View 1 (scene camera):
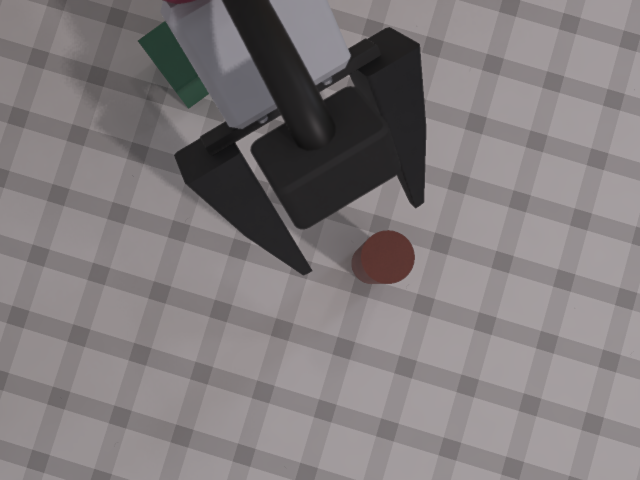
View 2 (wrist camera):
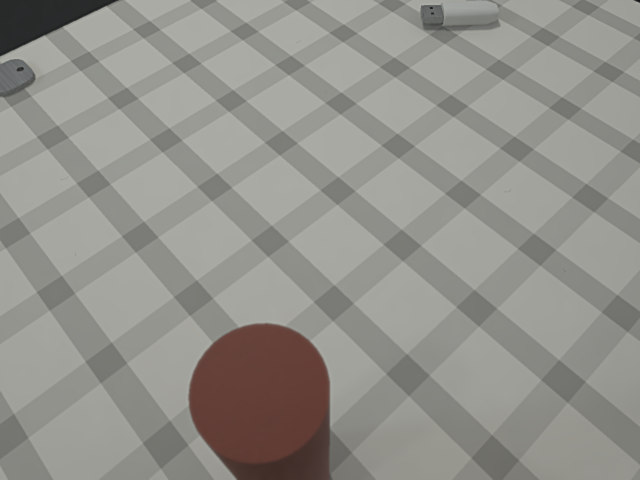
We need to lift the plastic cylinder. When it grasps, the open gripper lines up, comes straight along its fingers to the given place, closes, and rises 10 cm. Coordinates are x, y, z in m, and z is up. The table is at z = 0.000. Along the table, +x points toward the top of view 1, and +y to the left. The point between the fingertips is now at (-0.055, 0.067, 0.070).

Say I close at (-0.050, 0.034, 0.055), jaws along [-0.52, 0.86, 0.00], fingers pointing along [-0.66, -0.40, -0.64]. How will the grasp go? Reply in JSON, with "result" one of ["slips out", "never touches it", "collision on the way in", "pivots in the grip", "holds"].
{"result": "collision on the way in"}
